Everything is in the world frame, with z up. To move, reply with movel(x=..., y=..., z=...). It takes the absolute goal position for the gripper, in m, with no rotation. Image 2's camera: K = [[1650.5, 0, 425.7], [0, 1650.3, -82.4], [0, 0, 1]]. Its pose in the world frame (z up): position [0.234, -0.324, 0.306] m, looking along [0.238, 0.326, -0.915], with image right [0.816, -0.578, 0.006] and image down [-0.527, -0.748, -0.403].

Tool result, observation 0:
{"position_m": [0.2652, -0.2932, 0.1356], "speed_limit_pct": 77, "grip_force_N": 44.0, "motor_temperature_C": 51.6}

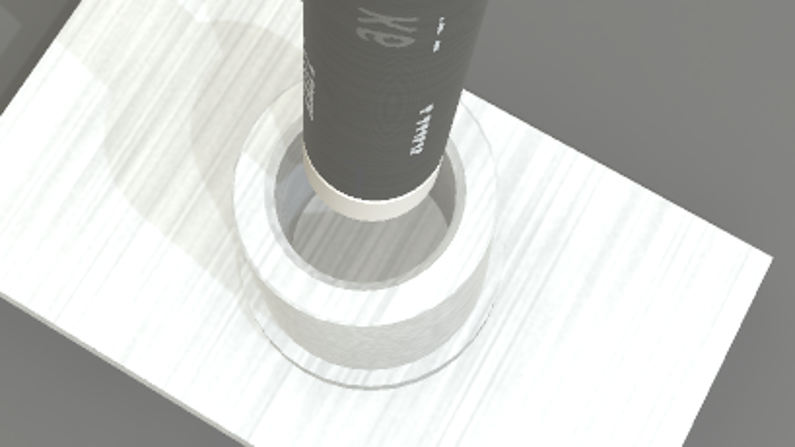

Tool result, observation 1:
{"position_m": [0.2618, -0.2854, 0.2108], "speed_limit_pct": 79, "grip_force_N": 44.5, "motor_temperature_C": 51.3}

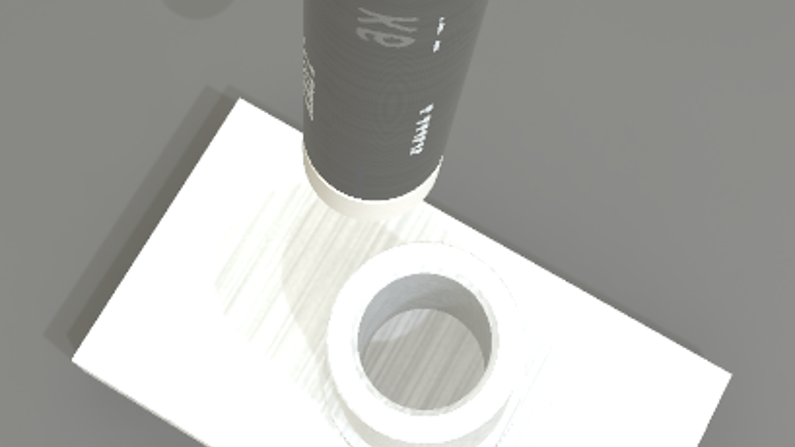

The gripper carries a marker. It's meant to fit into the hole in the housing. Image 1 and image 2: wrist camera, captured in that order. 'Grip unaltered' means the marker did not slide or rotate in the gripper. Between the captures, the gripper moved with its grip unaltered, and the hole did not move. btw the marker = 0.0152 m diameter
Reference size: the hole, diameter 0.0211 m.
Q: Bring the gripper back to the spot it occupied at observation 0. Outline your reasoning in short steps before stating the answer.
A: Now at [0.2618, -0.2854, 0.2108]
Move by [0.0034, -0.0078, -0.0752]
x: 0.2618 + 0.0034 = 0.2652
y: -0.2854 - 0.0078 = -0.2932
z: 0.2108 - 0.0752 = 0.1356
Answer: movel(x=0.2652, y=-0.2932, z=0.1356)
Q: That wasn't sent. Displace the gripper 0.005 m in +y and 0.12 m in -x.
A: movel(x=0.1418, y=-0.2804, z=0.2108)
